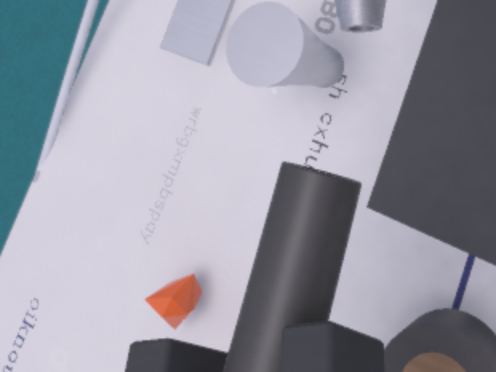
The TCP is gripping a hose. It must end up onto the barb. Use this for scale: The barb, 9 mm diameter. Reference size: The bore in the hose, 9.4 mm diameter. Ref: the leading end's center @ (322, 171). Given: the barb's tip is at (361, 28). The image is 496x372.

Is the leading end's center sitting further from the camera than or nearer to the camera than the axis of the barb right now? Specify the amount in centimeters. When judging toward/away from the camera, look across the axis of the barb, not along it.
0.55 cm further
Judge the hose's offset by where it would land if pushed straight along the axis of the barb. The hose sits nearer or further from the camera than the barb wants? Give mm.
Further, 5.5 mm.
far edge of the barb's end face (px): (360, 32)
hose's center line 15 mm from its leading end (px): (297, 265)
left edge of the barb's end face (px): (340, 29)
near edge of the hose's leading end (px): (320, 172)
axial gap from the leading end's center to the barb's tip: 2.32 cm
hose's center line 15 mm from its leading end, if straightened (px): (323, 268)
